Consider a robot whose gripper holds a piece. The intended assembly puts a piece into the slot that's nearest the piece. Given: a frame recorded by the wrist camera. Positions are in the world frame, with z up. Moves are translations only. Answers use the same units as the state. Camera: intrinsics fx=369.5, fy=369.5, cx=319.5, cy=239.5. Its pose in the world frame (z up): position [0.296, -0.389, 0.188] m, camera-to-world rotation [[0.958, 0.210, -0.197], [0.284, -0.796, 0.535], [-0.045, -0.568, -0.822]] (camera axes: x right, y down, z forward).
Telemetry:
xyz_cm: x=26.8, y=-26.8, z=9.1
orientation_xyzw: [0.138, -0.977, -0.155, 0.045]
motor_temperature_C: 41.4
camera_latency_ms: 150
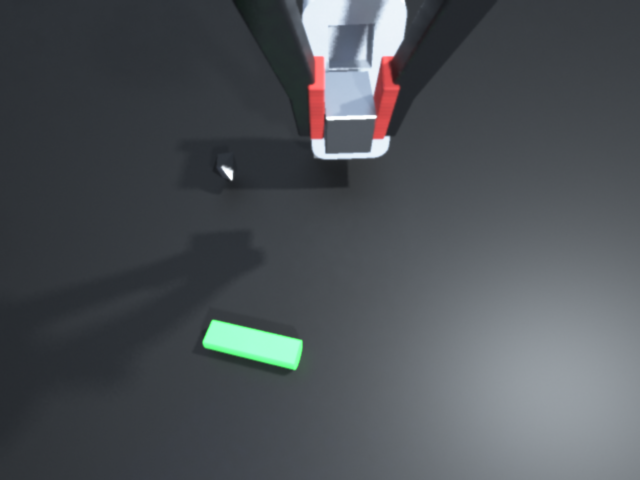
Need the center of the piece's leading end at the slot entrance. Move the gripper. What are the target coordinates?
x=26.3, y=-23.6, z=9.2
